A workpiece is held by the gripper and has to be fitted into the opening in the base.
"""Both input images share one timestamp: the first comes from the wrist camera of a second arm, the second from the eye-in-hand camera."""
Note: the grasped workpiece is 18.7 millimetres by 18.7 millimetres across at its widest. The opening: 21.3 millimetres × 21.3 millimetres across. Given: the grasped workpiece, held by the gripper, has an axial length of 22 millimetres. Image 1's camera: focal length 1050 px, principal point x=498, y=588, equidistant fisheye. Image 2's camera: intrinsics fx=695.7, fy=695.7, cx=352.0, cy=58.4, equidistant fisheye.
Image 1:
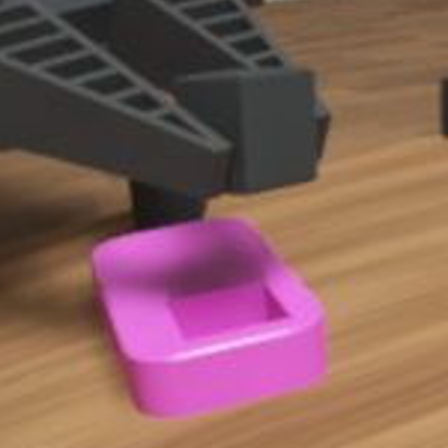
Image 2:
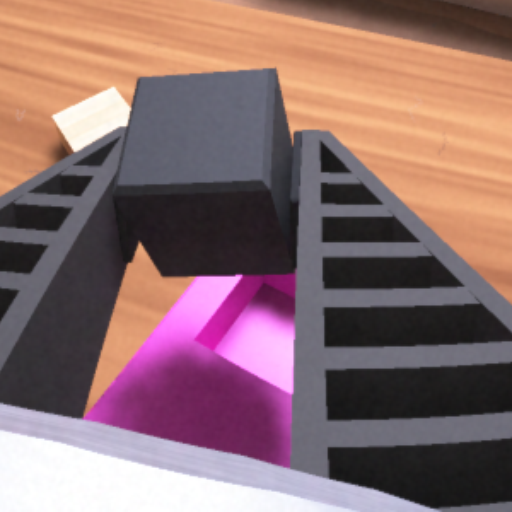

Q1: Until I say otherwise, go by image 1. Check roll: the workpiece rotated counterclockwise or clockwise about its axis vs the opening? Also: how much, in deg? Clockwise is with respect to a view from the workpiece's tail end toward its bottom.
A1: counterclockwise, 29.5 deg
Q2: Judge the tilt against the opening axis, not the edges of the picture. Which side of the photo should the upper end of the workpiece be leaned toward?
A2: The left.
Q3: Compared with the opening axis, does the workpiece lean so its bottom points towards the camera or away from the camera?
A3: towards
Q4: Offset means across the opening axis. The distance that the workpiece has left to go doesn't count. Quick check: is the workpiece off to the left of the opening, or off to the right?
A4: It's off to the right.
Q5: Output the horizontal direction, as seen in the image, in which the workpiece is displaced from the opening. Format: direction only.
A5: right
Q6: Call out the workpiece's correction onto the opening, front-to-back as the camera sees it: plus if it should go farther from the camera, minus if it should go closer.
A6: -1 mm
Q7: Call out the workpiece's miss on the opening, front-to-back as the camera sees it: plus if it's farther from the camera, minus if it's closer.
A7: +1 mm
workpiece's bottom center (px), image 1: x=249, y=186
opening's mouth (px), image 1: x=226, y=309
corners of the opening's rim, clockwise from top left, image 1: x=165, y=302, x=263, y=280, x=292, y=317, x=185, y=341
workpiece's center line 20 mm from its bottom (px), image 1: x=243, y=83
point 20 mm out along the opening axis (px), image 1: x=215, y=215
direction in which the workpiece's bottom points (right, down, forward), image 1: [-0.01, 0.86, 0.52]
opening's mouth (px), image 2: x=280, y=322
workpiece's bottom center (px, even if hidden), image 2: x=232, y=221
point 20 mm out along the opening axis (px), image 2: x=275, y=259
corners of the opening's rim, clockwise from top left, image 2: x=260, y=251, x=364, y=302, x=303, y=400, x=193, y=339
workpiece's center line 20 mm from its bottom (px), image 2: x=200, y=137
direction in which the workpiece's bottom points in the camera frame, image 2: [0.07, 0.70, 0.71]
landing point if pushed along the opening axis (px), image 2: x=244, y=303
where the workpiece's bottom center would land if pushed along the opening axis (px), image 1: x=260, y=301
